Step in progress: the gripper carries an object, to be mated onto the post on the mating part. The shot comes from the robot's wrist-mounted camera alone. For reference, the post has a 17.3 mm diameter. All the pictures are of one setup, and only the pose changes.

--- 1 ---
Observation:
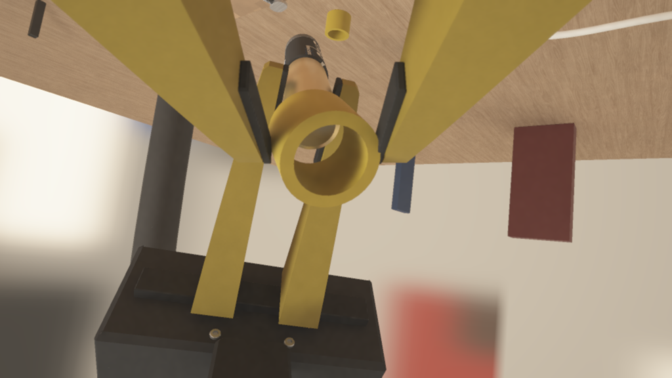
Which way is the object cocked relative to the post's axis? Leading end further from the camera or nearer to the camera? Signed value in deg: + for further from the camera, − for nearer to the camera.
-1
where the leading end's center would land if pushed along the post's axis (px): [311, 129]

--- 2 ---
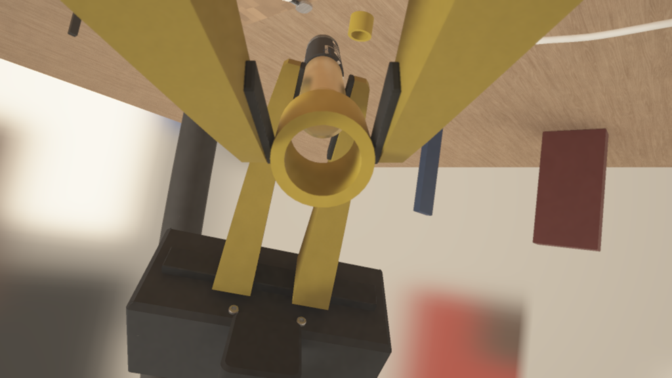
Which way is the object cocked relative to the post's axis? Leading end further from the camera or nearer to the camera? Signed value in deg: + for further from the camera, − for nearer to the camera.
0
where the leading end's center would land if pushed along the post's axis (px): [322, 114]
